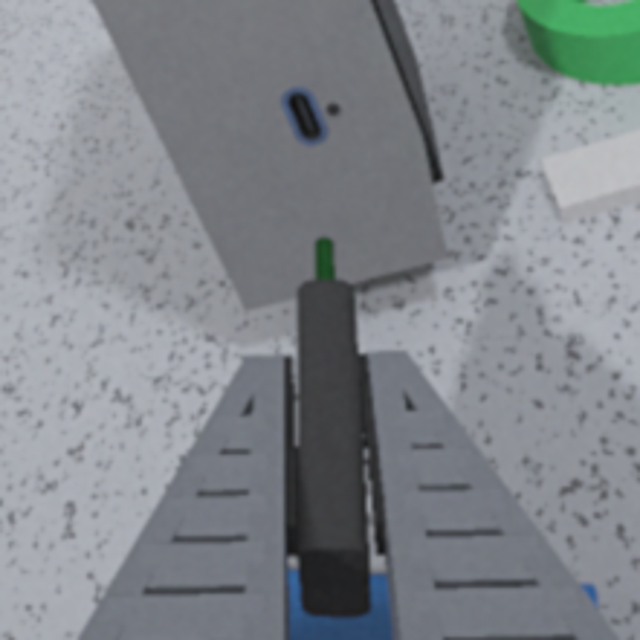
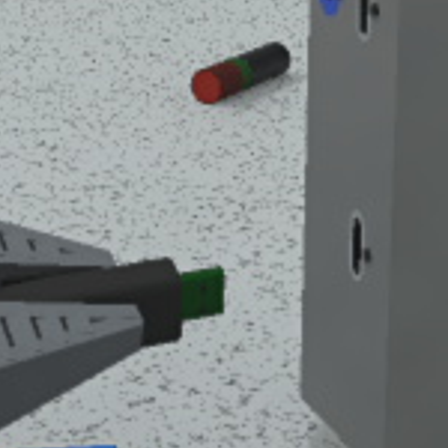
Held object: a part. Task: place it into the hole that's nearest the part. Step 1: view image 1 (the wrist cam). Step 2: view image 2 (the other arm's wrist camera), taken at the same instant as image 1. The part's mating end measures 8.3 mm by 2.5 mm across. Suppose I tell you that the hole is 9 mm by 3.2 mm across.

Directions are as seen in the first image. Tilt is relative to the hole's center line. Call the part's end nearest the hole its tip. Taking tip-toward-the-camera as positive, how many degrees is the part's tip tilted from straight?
6 degrees

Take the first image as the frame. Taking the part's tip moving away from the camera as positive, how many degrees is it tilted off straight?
-6°

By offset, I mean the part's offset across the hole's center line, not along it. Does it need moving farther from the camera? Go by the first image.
No.

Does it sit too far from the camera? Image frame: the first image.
Yes.

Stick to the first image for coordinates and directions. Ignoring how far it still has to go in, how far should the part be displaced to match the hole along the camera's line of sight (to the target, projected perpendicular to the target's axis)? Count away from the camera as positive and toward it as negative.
-3.8 mm

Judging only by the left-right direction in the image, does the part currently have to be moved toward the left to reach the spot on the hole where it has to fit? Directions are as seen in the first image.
Yes

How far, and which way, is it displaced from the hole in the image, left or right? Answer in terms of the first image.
1.9 mm right

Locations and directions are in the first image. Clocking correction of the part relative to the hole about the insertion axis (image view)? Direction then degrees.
CCW 17 deg

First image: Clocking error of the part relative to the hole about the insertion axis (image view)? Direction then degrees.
CW 17 deg
